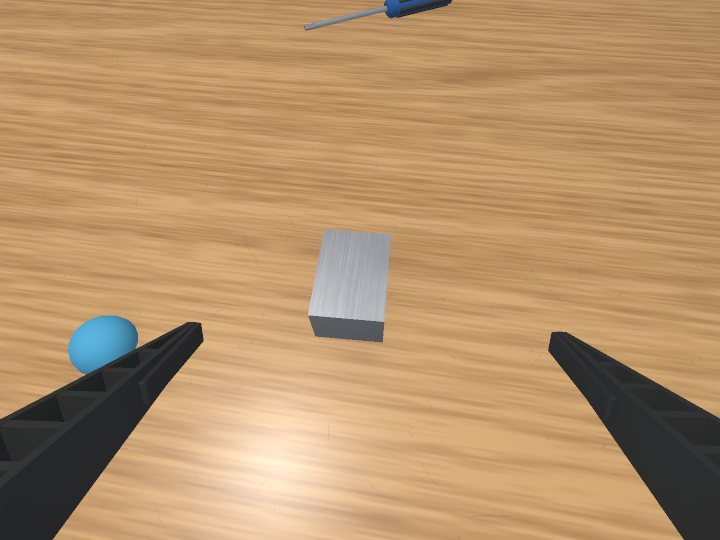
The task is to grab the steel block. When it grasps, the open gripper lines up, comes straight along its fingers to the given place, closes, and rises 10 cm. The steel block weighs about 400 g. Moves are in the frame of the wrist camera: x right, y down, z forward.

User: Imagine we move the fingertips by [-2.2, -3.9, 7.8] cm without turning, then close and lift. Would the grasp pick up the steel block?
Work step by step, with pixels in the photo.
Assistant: Open fingertips: [222, 233] and [430, 236]
Their height above the table: 3.2 cm
Way in: clear.
Between the pads: nothing. They close 0.2 cm to the side of it.
Answer: No

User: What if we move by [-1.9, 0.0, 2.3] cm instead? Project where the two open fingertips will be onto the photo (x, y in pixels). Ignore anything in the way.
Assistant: [179, 321] and [468, 329]

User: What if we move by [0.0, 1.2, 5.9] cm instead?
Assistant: [254, 336] and [486, 342]

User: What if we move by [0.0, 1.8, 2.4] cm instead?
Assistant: [228, 368] and [517, 377]

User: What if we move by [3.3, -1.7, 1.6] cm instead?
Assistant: [313, 276] and [620, 283]

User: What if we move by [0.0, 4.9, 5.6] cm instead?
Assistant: [252, 417] and [488, 425]

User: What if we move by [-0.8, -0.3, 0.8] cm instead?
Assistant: [188, 317] and [512, 326]
